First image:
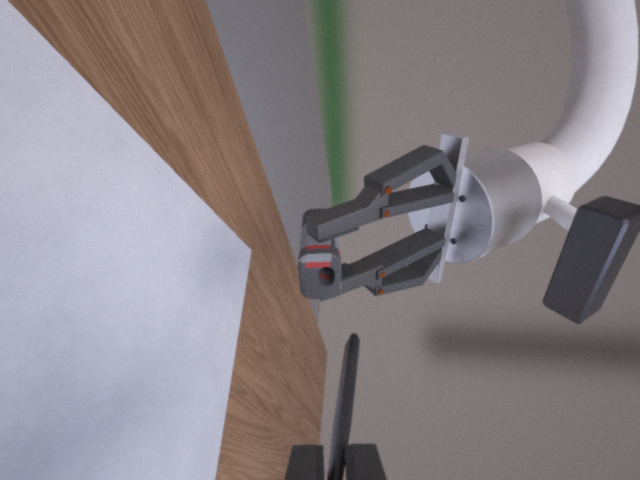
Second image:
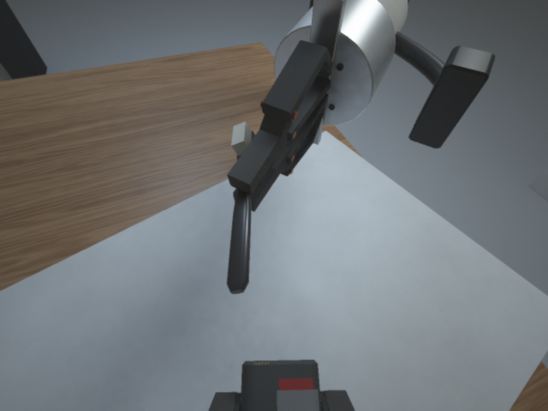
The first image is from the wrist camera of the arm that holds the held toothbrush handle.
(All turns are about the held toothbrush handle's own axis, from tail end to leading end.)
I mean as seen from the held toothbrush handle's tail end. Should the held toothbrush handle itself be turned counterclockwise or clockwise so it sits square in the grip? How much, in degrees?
counterclockwise, 22°
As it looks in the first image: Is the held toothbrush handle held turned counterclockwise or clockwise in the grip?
clockwise
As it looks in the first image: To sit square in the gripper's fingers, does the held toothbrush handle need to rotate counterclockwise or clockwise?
counterclockwise
